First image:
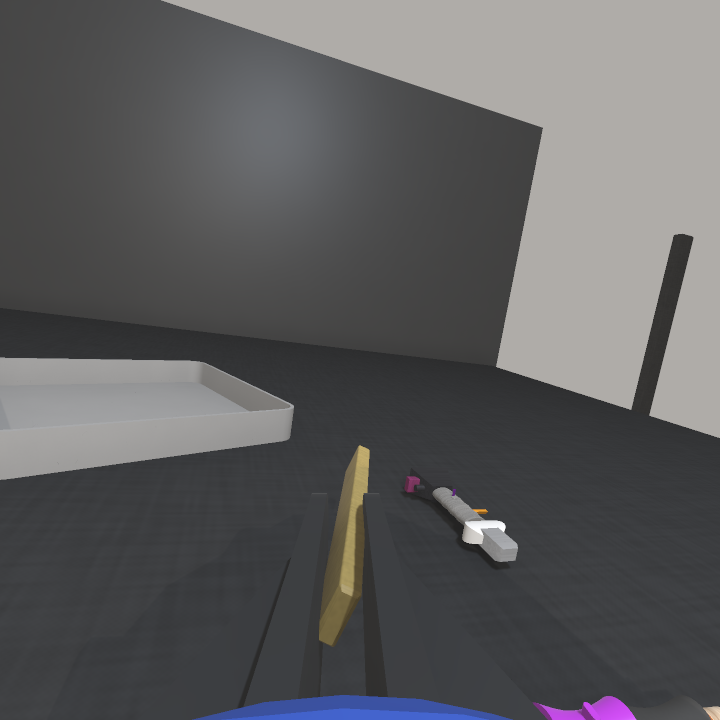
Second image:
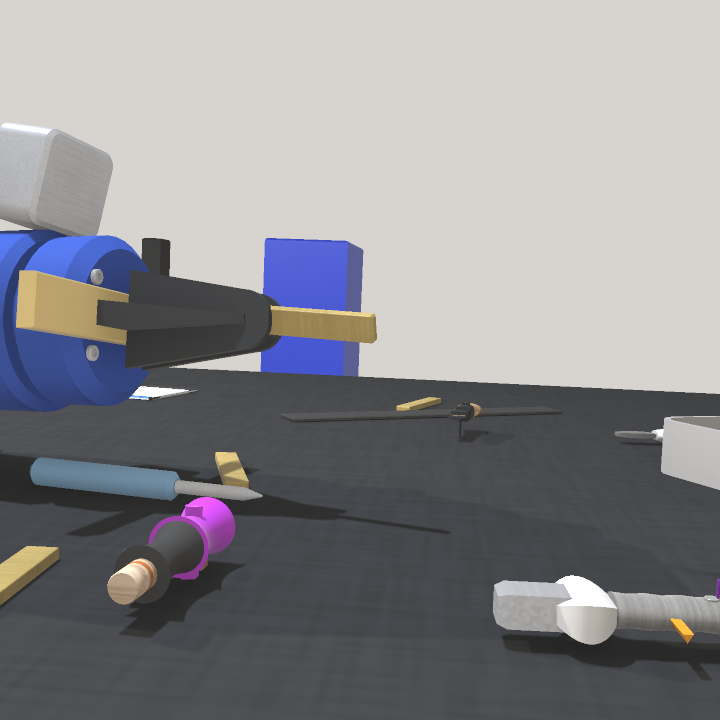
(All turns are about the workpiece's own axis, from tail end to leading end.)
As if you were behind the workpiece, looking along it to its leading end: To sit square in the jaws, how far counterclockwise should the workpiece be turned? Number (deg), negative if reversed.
25
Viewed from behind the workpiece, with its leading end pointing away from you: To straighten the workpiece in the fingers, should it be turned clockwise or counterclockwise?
Counterclockwise
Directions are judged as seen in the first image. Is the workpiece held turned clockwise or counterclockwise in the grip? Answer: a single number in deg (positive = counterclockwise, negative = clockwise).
-25
